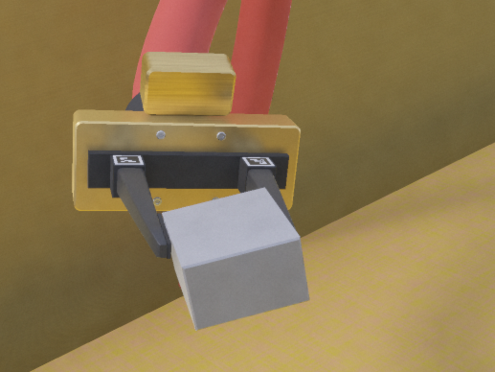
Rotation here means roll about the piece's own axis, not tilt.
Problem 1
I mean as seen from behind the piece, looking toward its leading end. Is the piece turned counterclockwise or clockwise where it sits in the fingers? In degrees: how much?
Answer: Clockwise, 15°
